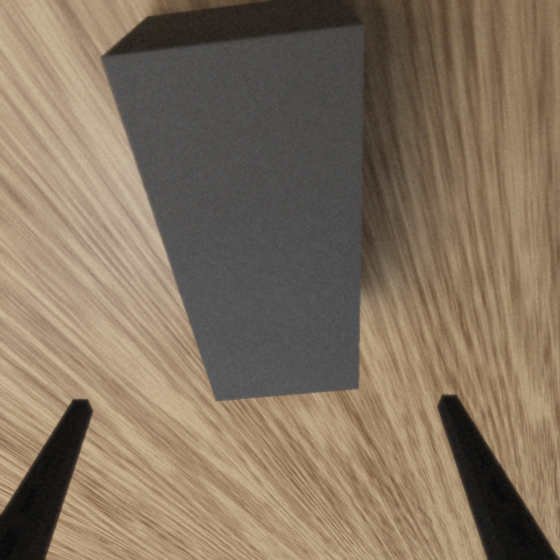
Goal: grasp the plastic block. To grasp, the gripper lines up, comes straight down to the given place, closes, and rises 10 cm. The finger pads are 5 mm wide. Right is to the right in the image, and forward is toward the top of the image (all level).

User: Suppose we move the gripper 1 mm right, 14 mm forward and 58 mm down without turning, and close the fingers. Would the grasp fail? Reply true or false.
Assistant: false
